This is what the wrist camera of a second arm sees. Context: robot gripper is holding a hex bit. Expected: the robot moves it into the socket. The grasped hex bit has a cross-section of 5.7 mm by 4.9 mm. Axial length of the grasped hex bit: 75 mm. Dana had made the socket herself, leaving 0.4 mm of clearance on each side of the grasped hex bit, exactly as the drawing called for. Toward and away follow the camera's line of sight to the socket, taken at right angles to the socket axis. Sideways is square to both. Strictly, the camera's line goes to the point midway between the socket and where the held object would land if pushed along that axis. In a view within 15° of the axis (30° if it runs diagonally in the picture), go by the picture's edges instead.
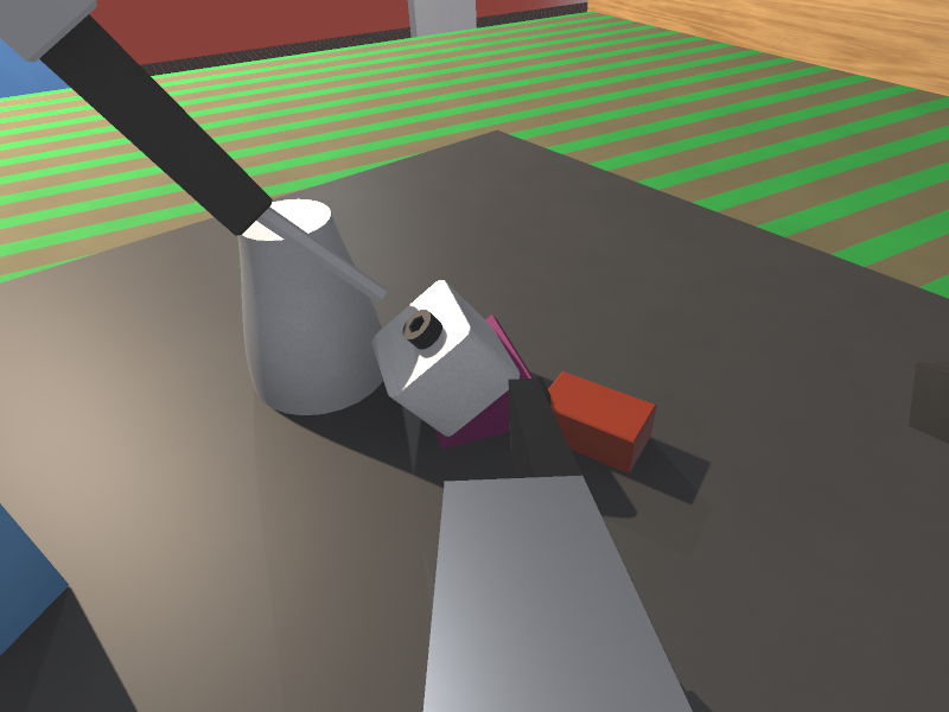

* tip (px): (382, 295)
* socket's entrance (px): (416, 324)
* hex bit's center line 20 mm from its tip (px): (334, 263)
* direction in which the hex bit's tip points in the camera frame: [0.65, 0.45, 0.61]
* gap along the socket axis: 19 mm
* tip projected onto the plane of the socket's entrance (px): (418, 326)
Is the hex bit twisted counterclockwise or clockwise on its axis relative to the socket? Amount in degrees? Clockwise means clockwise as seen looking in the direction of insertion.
Can't tell exactly from this view: probably between 13 deg clockwise and 19 deg counterclockwise. A closer look or another angle would help.
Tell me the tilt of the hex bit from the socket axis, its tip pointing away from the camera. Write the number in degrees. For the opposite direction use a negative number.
-2
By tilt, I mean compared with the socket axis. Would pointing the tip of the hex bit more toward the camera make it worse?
Yes
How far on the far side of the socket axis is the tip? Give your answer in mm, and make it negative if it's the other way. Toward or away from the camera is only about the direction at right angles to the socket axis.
-2
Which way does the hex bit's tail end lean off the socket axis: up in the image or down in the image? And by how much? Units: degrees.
6 deg down
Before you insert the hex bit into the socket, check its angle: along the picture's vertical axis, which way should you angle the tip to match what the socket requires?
Down
